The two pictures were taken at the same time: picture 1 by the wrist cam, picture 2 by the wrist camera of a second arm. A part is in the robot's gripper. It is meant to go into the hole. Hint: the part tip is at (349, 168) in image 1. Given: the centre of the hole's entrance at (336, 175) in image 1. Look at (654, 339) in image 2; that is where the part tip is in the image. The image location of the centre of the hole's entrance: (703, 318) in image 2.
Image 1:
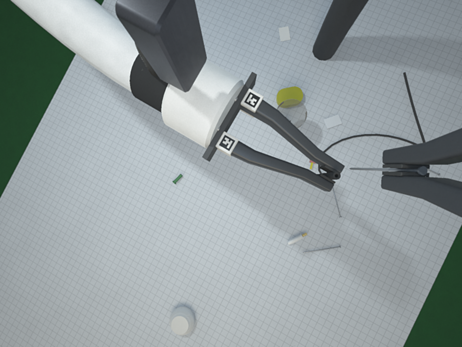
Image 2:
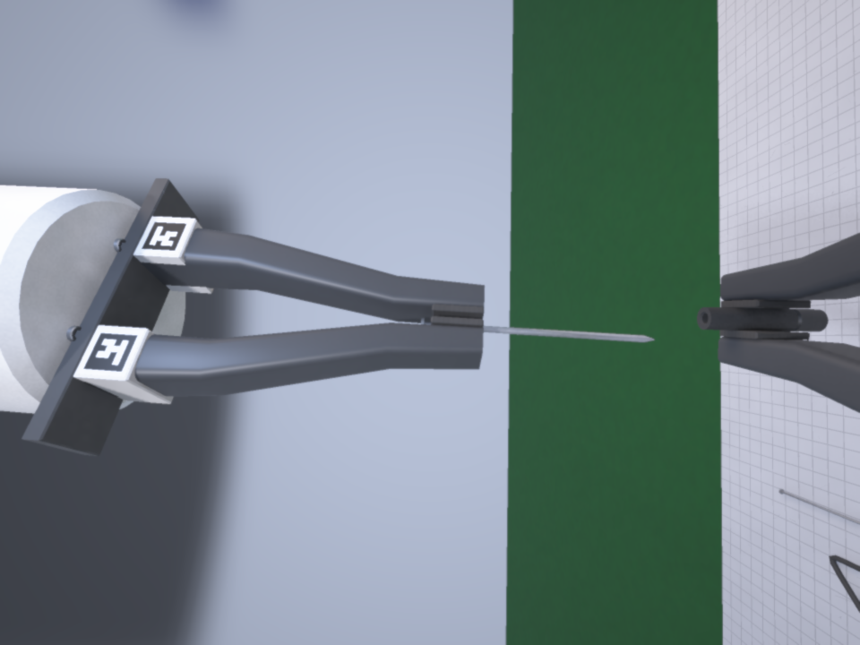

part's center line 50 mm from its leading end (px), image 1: (389, 169)
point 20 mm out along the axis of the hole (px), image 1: (347, 175)
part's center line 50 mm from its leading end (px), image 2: (500, 330)
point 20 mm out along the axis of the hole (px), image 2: (642, 317)
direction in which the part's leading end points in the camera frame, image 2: [1.00, 0.06, -0.06]
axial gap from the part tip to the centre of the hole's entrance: 16 mm
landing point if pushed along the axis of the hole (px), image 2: (702, 340)
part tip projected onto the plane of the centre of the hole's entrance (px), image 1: (341, 169)
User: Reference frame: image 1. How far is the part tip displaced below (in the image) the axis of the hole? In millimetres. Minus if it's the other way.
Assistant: -6
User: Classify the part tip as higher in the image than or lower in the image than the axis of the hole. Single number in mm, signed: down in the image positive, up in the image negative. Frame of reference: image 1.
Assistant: -6
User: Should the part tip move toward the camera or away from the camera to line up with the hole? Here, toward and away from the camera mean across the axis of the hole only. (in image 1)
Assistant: toward
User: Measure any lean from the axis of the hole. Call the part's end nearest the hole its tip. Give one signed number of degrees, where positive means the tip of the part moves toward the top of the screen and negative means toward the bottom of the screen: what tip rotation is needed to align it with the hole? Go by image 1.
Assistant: -4
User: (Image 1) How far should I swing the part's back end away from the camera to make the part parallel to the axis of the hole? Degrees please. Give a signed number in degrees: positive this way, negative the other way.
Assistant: -1
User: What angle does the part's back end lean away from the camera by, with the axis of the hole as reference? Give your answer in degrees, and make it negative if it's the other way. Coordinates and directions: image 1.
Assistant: 1
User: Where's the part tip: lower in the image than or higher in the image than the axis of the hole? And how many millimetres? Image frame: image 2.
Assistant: lower, 7 mm
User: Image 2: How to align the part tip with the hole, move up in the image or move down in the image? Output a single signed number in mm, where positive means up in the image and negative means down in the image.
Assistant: 7
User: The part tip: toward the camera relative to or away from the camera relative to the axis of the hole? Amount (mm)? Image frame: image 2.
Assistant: away, 1 mm
